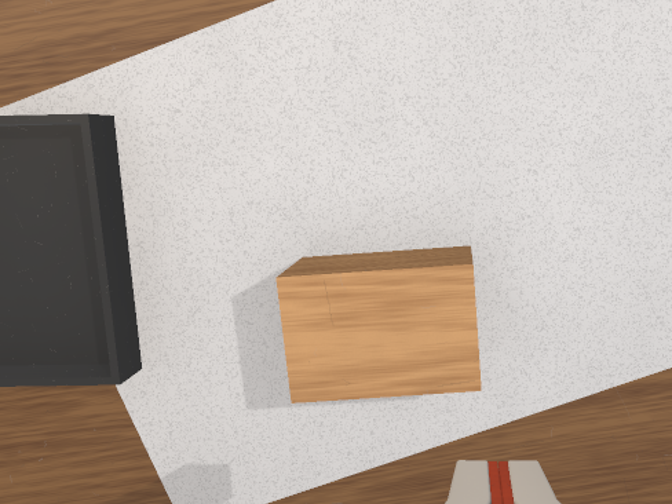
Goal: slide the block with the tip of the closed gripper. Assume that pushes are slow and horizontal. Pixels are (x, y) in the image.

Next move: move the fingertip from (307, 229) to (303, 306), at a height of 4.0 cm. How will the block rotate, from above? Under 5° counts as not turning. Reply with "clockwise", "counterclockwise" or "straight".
counterclockwise

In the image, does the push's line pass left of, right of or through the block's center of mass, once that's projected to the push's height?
Left of it

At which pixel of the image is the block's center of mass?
(386, 319)

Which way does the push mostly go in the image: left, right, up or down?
down
